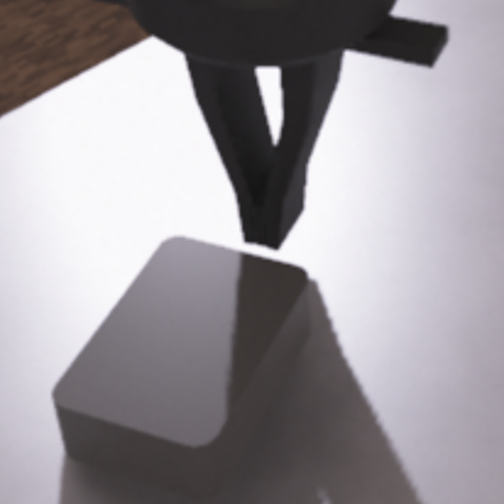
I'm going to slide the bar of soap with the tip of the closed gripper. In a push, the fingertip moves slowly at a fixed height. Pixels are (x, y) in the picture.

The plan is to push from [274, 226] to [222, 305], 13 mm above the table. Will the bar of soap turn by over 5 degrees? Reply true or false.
false
